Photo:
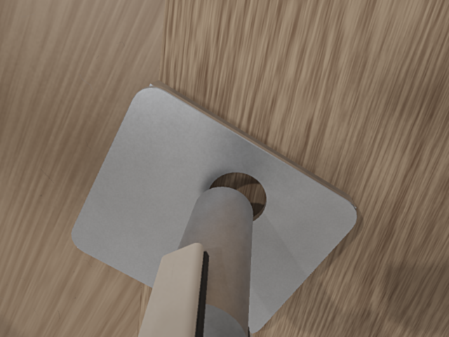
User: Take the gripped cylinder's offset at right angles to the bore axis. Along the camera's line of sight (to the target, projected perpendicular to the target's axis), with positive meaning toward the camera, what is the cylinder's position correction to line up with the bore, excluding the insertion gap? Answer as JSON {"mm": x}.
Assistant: {"mm": 3.6}
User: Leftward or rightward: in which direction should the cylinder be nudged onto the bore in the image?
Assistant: Rightward
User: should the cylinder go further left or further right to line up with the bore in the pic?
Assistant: further right
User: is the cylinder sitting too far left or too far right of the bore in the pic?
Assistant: too far left
